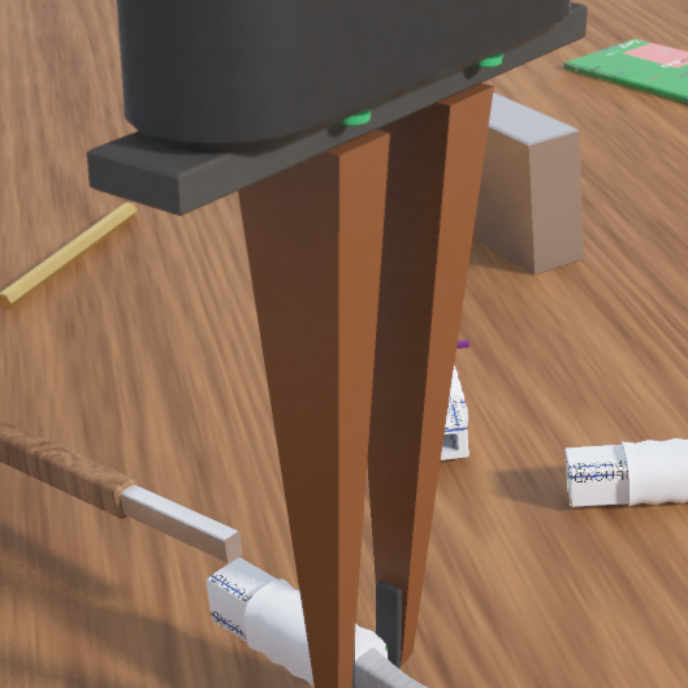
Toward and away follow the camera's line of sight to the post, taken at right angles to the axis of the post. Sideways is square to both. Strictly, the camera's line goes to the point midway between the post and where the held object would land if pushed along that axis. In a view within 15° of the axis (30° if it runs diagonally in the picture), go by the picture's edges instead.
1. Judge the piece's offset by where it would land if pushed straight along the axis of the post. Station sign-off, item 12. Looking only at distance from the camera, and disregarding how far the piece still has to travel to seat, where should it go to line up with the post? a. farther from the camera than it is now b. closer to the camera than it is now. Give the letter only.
a

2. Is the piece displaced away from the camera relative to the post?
No

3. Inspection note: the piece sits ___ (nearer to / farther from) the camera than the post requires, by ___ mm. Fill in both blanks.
Nearer to, 2.4 mm

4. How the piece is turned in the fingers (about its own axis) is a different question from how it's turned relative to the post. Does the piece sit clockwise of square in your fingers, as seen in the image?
No

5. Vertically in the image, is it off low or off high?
Low

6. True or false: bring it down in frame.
False

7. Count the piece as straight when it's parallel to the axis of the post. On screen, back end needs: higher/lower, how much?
Higher, 4°

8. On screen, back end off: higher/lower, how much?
Lower, 4°

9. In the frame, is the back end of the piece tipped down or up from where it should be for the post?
down
